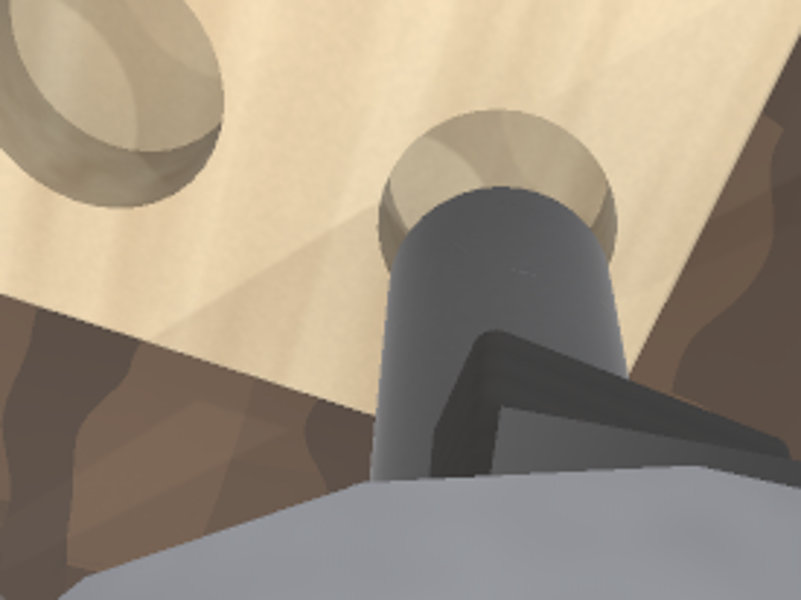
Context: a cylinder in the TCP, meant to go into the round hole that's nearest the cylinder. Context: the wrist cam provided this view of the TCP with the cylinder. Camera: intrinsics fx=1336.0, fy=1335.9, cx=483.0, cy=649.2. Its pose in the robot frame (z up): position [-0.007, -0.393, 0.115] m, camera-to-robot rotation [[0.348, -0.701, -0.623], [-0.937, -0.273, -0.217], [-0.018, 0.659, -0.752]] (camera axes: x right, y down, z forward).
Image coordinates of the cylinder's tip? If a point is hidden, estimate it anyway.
(499, 290)
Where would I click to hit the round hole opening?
(497, 230)
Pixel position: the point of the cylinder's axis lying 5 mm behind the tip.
(500, 319)
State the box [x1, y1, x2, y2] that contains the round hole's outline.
[378, 109, 616, 338]
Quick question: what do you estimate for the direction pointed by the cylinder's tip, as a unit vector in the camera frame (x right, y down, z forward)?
[-0.01, -0.65, 0.76]
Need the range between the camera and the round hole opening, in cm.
12.0 cm
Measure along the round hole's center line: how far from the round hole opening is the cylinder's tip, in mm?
7 mm
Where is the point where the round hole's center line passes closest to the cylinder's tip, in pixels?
(496, 269)
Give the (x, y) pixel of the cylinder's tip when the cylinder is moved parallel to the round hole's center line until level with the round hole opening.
(500, 251)
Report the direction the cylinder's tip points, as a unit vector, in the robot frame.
[-0.02, 0.02, -1.00]
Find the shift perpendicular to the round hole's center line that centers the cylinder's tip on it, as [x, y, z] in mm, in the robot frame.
[1.6, 0.9, 0.0]
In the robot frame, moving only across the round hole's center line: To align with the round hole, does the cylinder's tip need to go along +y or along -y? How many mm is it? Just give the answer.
+y, 1 mm
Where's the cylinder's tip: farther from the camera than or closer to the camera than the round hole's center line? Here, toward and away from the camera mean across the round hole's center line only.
Farther
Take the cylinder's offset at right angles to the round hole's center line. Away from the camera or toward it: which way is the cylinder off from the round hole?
away
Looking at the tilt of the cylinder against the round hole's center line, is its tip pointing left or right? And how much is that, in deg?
Left, 2°
